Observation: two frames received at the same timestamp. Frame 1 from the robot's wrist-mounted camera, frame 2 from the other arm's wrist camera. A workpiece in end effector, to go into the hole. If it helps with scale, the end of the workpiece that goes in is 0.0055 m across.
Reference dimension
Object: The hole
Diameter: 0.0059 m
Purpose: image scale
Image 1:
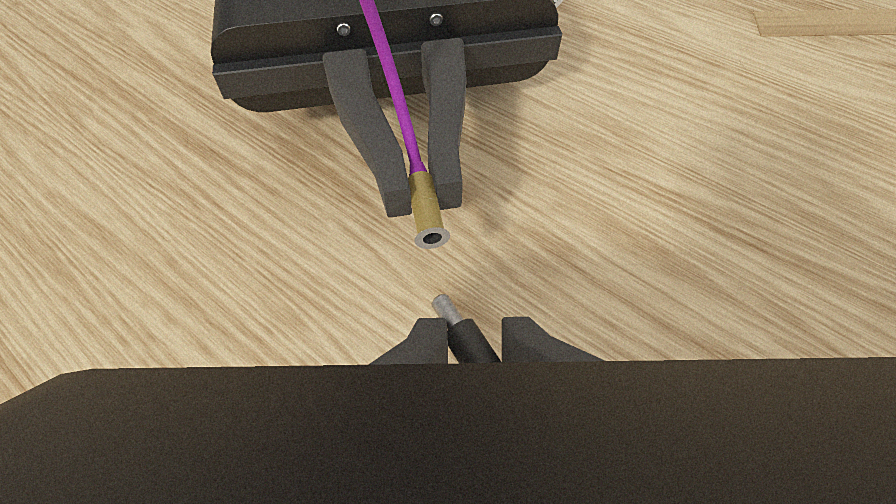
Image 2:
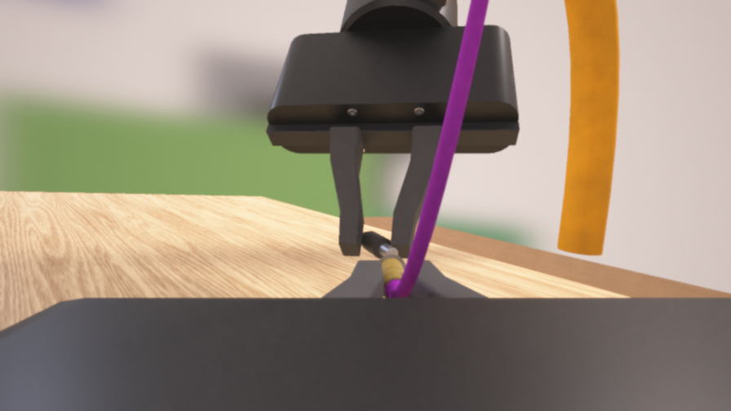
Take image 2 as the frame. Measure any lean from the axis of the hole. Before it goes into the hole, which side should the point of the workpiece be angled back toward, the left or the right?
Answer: It should be angled back toward the left.

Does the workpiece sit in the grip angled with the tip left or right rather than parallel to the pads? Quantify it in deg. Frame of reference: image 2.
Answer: 29° right

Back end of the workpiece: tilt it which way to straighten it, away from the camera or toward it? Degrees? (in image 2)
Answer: Away from the camera, 5°

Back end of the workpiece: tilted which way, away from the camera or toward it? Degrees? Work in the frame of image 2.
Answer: Toward the camera, 5°
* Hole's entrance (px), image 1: [432, 238]
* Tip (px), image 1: [438, 298]
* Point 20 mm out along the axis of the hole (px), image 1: [444, 295]
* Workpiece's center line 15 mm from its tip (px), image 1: [466, 341]
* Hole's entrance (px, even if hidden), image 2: [391, 269]
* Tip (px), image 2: [393, 254]
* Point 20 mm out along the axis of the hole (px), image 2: [388, 255]
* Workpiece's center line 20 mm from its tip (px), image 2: [375, 244]
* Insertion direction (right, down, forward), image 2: [0.00, 0.13, -0.99]
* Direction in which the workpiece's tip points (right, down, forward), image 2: [0.33, 0.13, -0.94]
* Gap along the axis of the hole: 20.6 mm
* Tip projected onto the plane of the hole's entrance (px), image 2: [396, 268]
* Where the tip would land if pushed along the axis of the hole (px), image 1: [426, 238]

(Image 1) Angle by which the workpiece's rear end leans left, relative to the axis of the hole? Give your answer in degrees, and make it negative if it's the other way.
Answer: -19

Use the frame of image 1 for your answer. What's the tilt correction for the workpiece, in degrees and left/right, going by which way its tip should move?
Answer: 19° right

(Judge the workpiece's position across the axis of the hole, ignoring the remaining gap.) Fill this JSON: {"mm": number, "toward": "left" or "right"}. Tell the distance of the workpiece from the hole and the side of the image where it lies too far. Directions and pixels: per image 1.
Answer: {"mm": 1.9, "toward": "left"}
